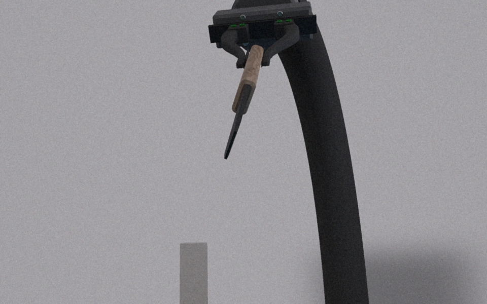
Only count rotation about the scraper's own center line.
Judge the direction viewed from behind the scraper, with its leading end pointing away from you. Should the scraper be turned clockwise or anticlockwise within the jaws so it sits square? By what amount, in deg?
25° clockwise

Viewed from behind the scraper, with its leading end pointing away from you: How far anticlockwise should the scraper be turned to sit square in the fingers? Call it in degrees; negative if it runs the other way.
-25

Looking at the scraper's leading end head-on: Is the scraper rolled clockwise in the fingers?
Yes

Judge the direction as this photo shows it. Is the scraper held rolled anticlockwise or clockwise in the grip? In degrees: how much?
25° clockwise
